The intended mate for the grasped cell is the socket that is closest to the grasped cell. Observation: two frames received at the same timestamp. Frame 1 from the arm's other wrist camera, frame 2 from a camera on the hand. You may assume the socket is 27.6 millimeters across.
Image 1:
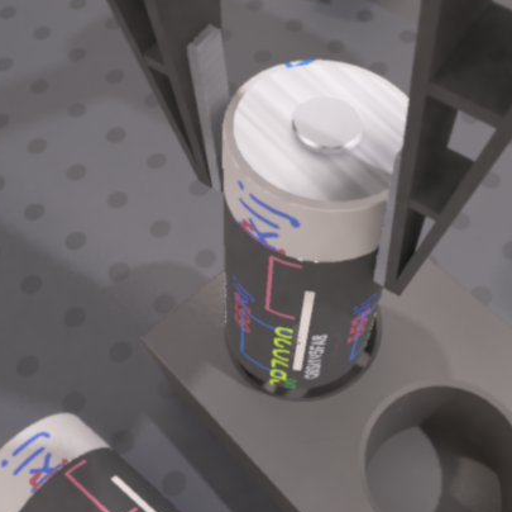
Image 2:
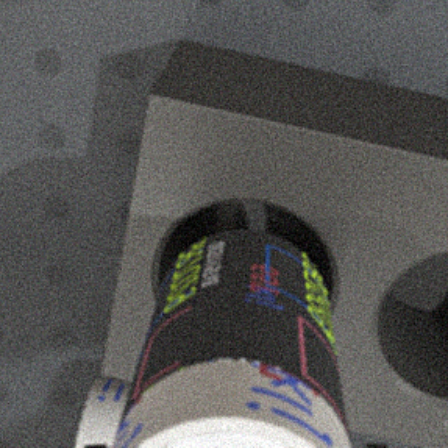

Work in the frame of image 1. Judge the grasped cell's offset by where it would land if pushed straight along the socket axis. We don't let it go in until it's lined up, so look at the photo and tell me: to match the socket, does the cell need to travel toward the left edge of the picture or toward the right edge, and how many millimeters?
Toward the right edge, 1.1 mm
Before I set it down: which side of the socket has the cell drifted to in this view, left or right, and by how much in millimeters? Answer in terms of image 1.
Left, 1.1 millimeters
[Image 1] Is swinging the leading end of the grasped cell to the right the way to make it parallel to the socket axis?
yes
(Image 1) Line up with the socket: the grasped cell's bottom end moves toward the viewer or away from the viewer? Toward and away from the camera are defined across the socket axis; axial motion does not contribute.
away
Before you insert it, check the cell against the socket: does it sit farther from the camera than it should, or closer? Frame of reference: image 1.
Closer
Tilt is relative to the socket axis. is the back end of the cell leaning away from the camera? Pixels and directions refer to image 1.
yes
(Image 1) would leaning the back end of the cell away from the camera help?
no
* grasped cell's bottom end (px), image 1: [297, 323]
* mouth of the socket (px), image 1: [303, 325]
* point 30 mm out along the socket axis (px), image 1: [291, 244]
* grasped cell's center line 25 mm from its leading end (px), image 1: [309, 243]
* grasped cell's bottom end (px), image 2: [243, 310]
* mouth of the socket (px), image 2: [244, 282]
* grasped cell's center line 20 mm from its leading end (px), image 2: [238, 379]
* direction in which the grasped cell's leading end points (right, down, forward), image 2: [0.01, -0.17, 0.99]
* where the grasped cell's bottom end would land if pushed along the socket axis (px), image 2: [246, 293]
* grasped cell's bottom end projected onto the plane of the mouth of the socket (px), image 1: [298, 333]
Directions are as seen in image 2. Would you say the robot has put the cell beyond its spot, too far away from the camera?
Yes
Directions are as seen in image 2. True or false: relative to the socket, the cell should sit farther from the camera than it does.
False
